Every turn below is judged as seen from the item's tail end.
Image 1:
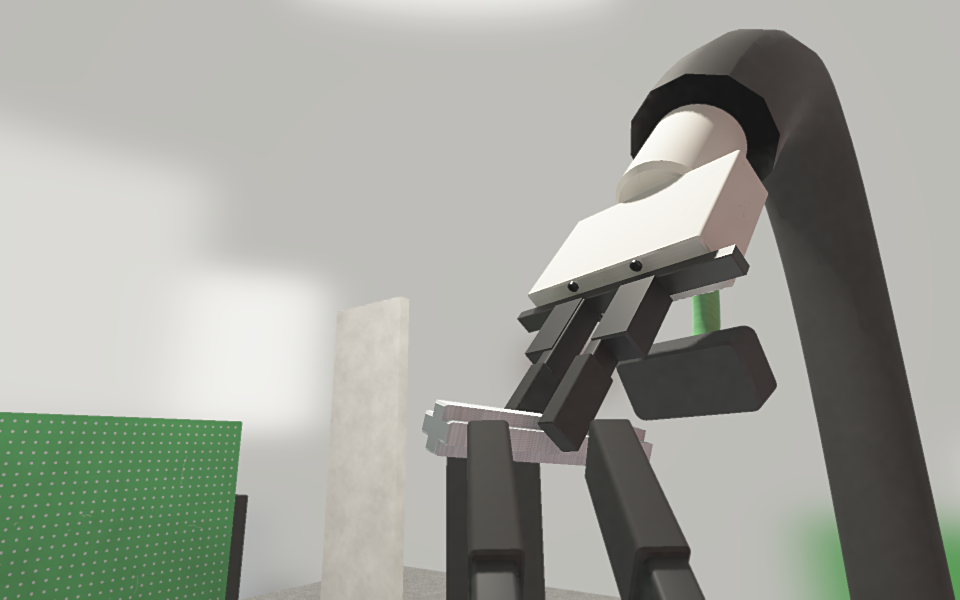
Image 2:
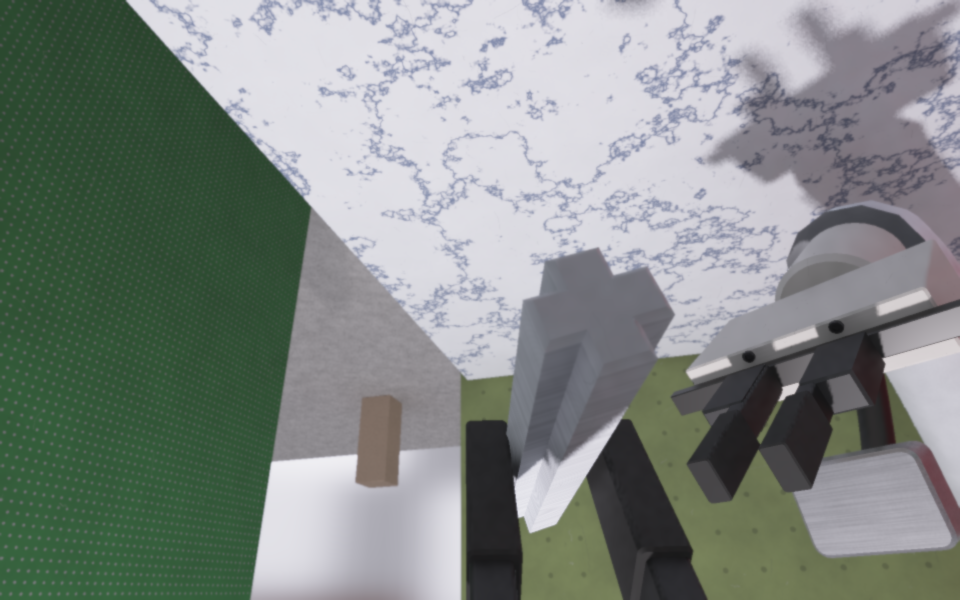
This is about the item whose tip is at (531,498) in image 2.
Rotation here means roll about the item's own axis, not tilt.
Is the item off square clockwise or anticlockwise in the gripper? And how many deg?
17° anticlockwise
